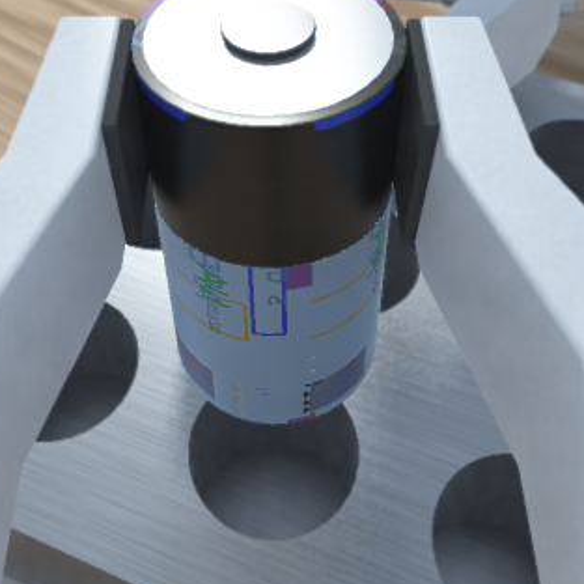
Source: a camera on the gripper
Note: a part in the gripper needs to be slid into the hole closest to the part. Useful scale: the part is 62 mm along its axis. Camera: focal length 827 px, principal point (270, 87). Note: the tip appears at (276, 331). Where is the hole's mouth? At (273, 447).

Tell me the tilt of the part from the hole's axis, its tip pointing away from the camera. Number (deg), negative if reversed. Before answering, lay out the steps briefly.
Tip at (276, 331)
50 mm back along its center line: (270, 102)
If it were straight, that would be at (275, 121)
The difference has a component of 19.7 px farther from the camera
At about 5.62 px/mm, that's 19.7 / 5.62 = 3.5 mm
Its tail end leans asin(3.5 / 50) = 4° that way, so its tip points closer to the camera
So: -4
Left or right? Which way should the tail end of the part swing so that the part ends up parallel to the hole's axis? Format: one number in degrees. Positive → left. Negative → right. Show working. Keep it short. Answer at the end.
Tip at (276, 331)
50 mm back along its center line: (270, 102)
If it were straight, that would be at (275, 121)
The difference has a component of 5.1 px left
At about 7.92 px/mm, that's 5.1 / 7.92 = 0.6 mm
Its tail end leans asin(0.6 / 50) = 1° that way, so its tip points right
So: -1
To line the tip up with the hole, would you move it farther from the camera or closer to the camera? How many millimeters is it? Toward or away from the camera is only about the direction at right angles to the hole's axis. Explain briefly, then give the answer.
Tip at (276, 331), hole at (273, 447)
Gap along the axis ≈ 39.5 mm
Pushed straight in, it lands at (277, 434)
Its miss has a component of 12.9 px farther from the camera
Scale that way ≈ 5.04 px/mm
Offset = 12.9 / 5.04 = 2.6 mm
So: 2.6 mm closer
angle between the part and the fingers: 96°
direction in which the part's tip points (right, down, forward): [0.02, 0.77, 0.64]
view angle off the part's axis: 34°
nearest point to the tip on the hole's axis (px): (272, 345)
